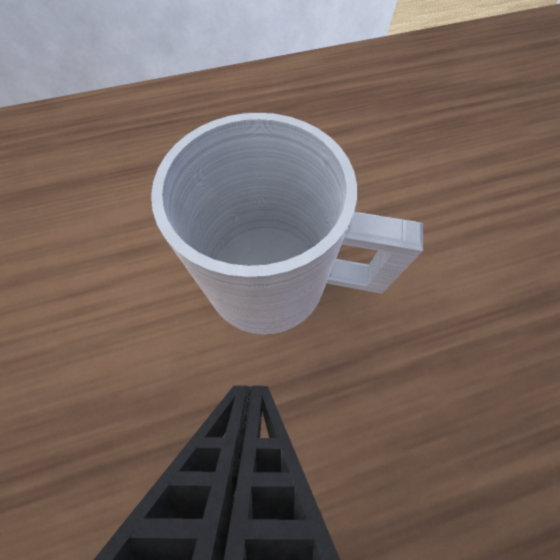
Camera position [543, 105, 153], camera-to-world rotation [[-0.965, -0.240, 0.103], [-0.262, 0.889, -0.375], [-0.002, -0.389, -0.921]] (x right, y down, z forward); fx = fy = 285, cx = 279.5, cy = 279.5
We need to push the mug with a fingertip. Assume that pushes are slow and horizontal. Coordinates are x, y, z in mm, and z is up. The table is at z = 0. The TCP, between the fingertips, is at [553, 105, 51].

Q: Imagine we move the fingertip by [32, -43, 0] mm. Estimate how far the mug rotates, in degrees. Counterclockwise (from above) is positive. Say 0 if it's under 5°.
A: -23

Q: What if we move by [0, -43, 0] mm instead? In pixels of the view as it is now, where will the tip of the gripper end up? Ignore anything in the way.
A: [283, 278]

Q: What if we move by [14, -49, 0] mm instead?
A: [254, 256]
